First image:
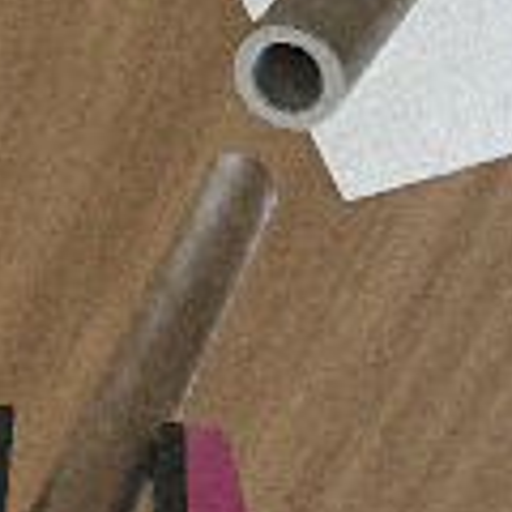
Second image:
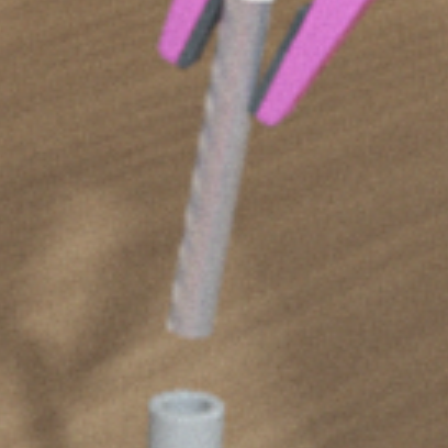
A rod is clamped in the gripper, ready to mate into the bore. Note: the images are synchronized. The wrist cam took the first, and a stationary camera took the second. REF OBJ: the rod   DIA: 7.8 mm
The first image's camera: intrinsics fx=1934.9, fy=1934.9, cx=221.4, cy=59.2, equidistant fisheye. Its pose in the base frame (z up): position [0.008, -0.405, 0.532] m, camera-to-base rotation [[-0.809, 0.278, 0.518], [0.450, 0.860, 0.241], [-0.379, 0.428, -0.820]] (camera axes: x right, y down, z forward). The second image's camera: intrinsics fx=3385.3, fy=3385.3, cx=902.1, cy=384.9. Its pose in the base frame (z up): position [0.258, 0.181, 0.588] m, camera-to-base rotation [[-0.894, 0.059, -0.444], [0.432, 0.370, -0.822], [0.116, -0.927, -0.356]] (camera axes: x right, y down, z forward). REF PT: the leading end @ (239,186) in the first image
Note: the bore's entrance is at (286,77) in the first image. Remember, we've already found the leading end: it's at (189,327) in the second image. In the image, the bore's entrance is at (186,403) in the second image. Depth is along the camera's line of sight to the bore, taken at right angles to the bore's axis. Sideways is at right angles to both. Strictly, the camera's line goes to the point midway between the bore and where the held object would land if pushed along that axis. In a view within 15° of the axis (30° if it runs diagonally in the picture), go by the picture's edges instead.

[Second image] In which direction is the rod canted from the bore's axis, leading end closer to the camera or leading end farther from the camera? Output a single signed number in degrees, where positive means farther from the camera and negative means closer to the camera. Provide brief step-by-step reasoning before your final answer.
If it were straight, the rod would be seen about 69° from end-on
It's seen about 66° from end-on
Its back end leans 69 - 66 = 3° closer to the camera, so its leading end points farther from the camera
Answer: 3
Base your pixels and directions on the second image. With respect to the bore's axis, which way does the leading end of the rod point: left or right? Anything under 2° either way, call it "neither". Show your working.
Leading end at (189,327)
50 mm back along its center line: (238,53)
If it were straight, that would be at (201,43)
The difference has a component of 37.1 px right
At about 6.22 px/mm, that's 37.1 / 6.22 = 6.0 mm
Its back end leans asin(6.0 / 50) = 7° that way, so its leading end points left
Answer: left
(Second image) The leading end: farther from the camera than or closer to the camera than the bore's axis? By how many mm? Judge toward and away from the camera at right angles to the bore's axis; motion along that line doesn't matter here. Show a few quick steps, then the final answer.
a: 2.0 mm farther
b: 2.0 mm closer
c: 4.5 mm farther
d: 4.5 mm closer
The second image: leading end at (189,327), bore at (186,403)
The first image: leading end at (239,186), bore at (286,77)
Let g be the gap along the axis, d the offset away from the second image's camera, and s the offset to the right in the second image
s ≈ -0.1 mm
In the second image it looks 12.9 mm out along the axis: 0.93 g + 0.38 d = 12.9
In the first image it looks 11.4 mm out along the axis: 0.56 g - 0.57 d - 0.6 s = 11.4
Solving: g = 15.7 mm, d = -4.5 mm
Answer: d
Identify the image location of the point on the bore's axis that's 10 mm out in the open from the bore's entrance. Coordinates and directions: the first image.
(251,120)
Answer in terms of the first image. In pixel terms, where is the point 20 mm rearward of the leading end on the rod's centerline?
(185,299)
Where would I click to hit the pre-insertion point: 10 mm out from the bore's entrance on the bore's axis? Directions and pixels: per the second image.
(188,349)
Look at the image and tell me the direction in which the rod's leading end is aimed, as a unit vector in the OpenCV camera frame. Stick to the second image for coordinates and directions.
[-0.24, 0.89, 0.38]
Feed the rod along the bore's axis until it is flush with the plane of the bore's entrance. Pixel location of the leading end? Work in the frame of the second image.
(185,413)
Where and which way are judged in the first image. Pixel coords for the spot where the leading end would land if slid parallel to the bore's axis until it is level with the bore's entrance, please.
(294,115)
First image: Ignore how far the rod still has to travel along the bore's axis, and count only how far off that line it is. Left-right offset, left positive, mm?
-3.2 mm
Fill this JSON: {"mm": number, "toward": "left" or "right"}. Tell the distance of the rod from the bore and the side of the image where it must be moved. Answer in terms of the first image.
{"mm": 3.2, "toward": "left"}
